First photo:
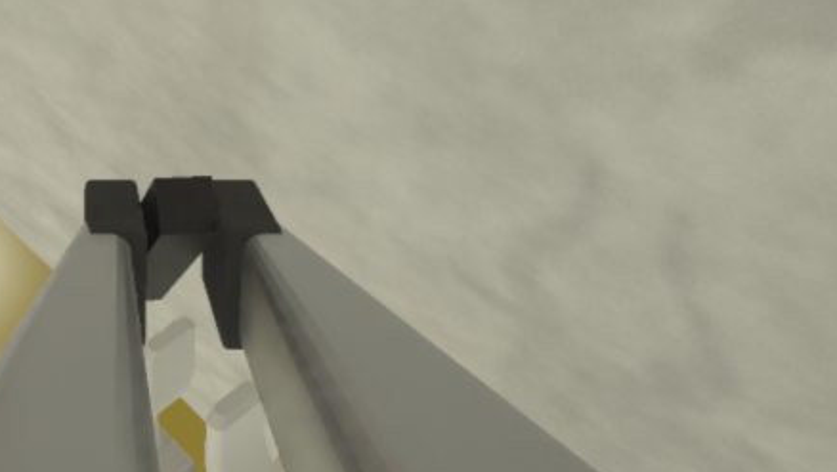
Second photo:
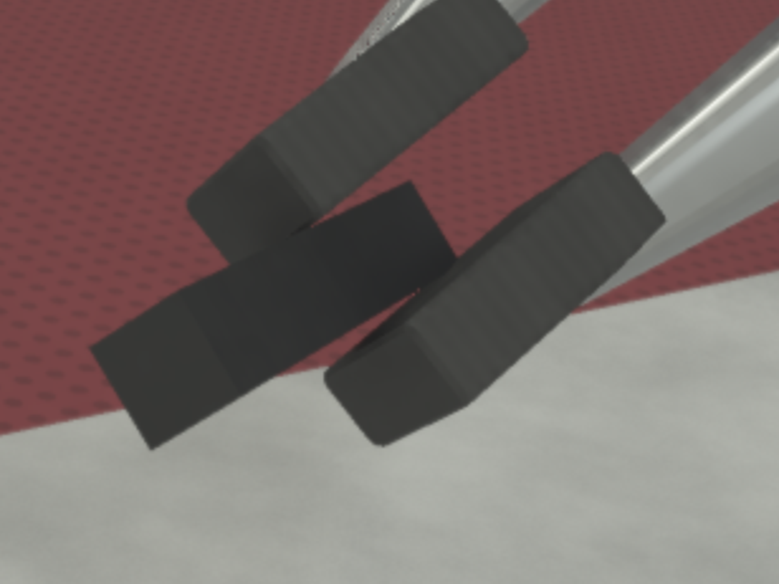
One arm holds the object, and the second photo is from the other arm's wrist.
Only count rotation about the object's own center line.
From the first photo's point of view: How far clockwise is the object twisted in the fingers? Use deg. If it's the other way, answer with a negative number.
-5.0
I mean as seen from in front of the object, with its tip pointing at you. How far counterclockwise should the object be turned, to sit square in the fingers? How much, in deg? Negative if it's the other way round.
+5.0
